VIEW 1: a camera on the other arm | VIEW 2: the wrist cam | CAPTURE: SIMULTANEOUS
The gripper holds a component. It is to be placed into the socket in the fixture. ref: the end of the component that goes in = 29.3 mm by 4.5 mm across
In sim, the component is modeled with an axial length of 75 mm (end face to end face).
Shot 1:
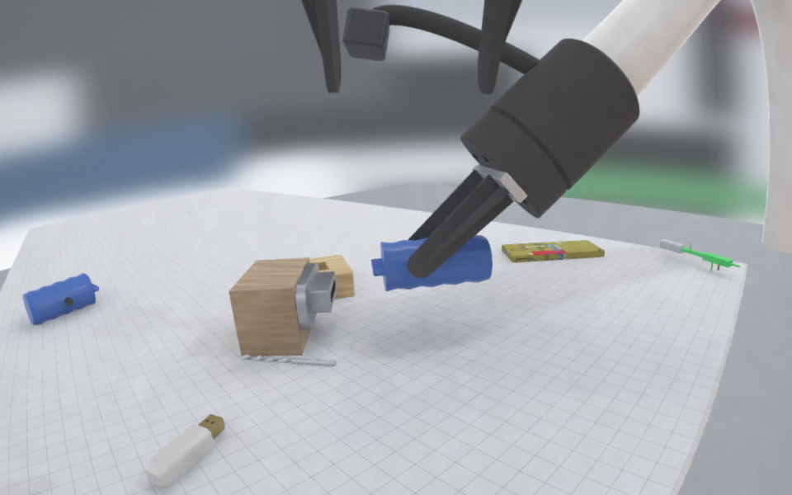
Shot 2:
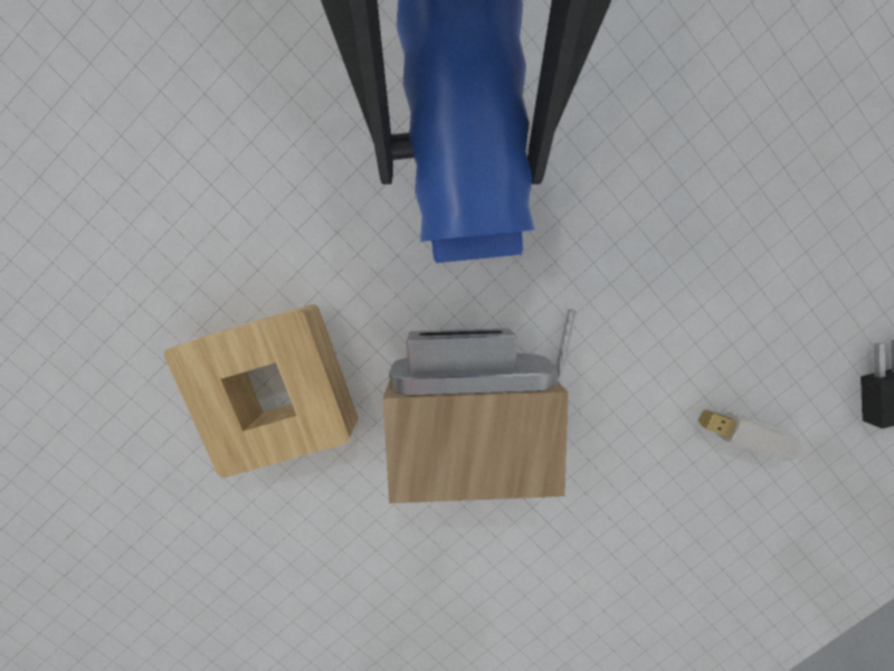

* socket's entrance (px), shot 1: (333, 290)
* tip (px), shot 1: (372, 267)
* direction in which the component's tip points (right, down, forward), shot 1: [-0.99, 0.09, -0.09]
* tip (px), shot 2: (478, 258)
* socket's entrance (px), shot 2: (460, 333)
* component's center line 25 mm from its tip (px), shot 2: (471, 177)
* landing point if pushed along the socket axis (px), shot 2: (479, 342)
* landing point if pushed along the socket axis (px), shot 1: (329, 269)
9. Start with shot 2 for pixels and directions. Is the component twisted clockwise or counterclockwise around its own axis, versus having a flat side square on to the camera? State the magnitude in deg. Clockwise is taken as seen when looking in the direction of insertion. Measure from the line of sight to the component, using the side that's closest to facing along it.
4.2° counterclockwise
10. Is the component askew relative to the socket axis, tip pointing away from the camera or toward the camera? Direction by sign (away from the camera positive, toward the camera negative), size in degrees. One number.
0.7
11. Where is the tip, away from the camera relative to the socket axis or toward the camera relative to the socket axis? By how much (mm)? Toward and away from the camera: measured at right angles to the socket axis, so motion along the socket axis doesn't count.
16.1 mm toward
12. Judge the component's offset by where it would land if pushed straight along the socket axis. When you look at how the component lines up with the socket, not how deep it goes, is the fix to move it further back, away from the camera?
Yes
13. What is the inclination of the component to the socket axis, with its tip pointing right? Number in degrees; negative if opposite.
4.1
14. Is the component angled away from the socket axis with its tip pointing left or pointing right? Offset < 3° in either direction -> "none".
right
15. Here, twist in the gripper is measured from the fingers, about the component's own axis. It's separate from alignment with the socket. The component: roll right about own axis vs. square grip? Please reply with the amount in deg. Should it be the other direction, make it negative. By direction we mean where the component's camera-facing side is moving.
0.0
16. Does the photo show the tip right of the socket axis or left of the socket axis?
right
